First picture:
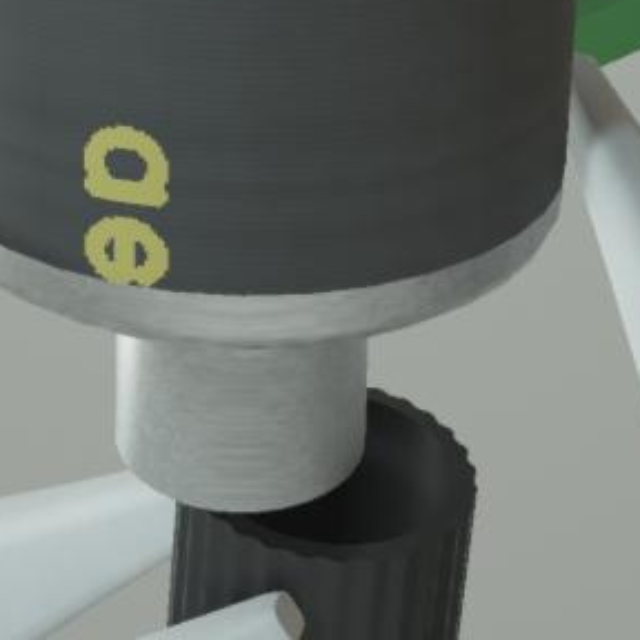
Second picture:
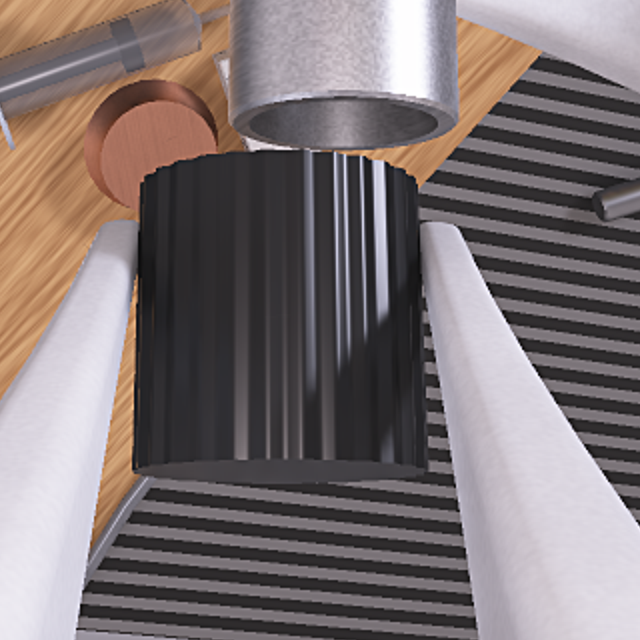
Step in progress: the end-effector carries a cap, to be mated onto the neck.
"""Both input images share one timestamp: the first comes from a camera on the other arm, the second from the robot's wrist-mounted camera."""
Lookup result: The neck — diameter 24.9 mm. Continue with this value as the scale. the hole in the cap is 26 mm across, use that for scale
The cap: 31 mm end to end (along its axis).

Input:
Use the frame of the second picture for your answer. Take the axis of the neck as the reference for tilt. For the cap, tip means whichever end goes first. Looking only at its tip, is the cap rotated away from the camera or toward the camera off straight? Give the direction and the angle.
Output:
Away from the camera, 3°

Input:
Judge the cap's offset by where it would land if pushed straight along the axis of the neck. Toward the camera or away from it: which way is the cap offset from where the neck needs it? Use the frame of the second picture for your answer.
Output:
Away

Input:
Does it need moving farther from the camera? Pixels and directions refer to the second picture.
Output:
No.

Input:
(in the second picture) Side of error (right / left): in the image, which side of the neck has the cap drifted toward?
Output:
Left
